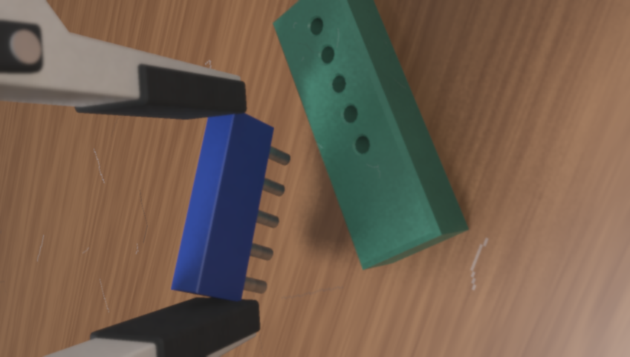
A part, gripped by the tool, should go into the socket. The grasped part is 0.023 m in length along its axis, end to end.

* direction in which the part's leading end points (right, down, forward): [0.63, 0.28, 0.73]
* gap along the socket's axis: 6.4 mm
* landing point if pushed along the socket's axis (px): (292, 220)
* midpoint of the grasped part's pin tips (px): (274, 221)

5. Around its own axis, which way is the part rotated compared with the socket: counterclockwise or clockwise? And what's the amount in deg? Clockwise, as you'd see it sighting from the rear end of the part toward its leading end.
23 degrees clockwise

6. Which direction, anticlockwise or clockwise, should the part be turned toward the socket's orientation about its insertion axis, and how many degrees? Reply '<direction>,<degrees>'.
anticlockwise,23
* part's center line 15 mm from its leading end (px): (230, 206)
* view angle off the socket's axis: 39 degrees

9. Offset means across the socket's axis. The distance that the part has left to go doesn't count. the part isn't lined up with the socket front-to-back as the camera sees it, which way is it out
back, away from the camera

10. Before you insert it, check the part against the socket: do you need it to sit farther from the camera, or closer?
Closer
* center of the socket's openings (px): (337, 83)
